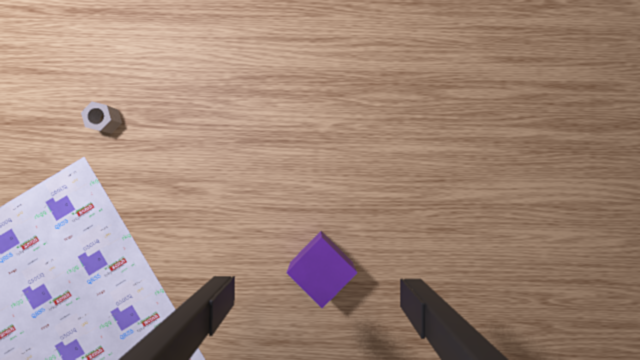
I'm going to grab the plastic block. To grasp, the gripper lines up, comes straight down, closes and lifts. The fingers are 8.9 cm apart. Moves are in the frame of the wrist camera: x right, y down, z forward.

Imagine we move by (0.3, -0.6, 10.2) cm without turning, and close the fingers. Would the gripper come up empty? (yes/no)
yes

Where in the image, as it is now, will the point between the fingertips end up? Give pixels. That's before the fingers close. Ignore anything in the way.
(321, 236)

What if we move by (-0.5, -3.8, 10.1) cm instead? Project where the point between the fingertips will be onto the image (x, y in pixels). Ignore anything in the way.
(313, 203)

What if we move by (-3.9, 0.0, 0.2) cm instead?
(246, 289)
